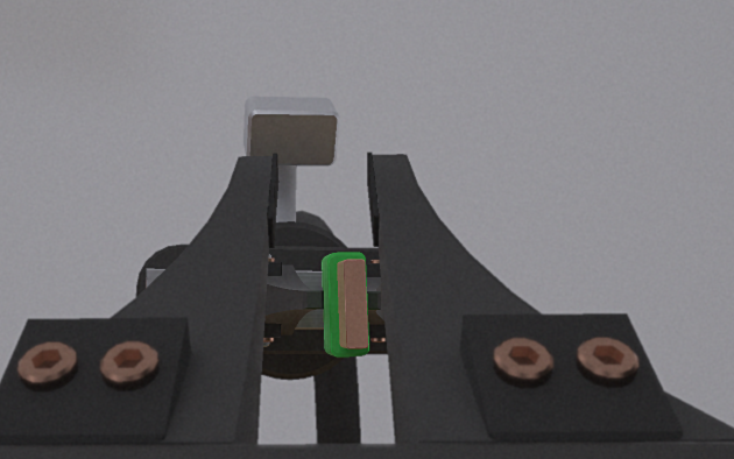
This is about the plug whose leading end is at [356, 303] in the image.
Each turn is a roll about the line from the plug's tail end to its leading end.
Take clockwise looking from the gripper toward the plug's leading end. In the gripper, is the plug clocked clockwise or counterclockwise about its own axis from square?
Clockwise
